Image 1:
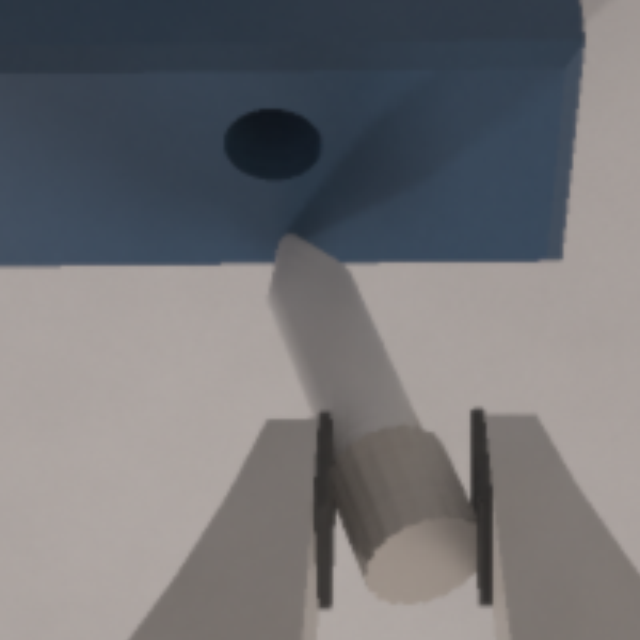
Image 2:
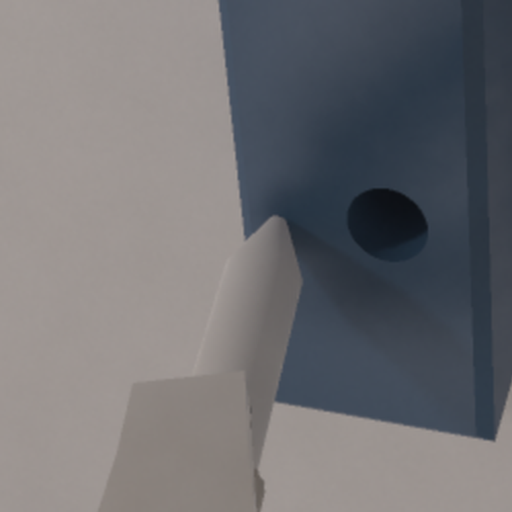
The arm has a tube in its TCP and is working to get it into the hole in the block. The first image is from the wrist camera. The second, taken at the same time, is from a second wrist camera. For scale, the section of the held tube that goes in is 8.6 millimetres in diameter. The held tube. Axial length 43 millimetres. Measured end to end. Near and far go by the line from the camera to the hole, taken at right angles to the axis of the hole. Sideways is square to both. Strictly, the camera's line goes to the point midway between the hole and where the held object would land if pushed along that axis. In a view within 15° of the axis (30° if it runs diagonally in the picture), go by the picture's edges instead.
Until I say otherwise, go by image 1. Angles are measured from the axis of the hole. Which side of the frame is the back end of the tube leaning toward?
Right
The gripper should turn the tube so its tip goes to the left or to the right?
So the tip goes to the right.
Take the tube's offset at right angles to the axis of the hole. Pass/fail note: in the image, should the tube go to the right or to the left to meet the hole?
To the left
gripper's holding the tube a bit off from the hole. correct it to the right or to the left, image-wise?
to the left
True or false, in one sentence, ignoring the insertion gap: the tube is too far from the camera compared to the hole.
True, it is too far from the camera.
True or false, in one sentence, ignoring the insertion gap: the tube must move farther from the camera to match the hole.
False, it must not move farther from the camera.
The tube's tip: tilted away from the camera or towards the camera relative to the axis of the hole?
Away
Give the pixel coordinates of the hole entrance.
(272, 145)
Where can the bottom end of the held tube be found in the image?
(289, 242)
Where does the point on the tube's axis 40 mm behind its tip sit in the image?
(415, 536)
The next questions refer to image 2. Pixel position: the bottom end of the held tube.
(277, 222)
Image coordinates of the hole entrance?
(387, 225)
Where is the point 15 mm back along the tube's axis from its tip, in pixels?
(248, 329)
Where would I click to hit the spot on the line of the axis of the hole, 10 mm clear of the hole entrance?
(361, 274)
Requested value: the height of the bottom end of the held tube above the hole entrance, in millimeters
0.5 mm
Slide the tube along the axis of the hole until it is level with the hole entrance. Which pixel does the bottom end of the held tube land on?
(279, 220)
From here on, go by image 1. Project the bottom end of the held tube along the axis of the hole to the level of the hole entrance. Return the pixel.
(289, 239)
